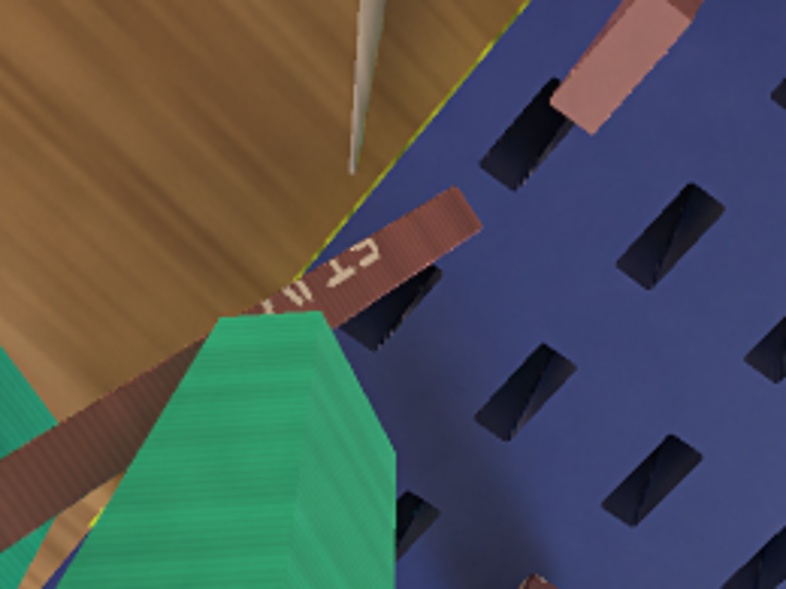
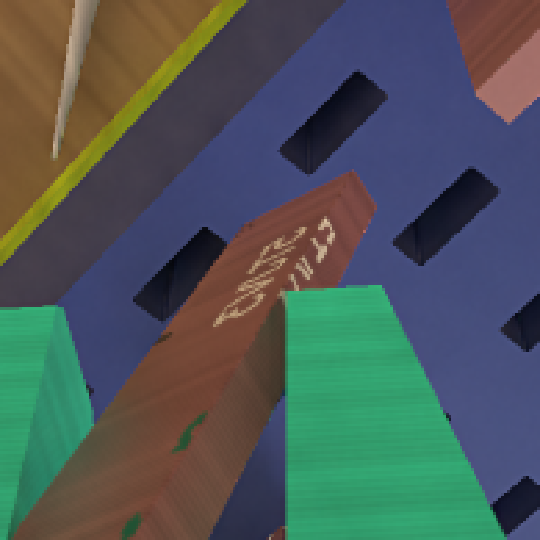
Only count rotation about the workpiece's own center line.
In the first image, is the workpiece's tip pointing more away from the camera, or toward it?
away
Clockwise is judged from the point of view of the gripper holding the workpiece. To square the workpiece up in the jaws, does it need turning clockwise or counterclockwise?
clockwise
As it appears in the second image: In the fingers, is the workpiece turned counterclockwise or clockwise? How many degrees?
counterclockwise, 27.5°
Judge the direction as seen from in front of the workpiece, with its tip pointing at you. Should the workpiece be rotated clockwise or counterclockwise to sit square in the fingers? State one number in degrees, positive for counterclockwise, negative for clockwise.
27.5
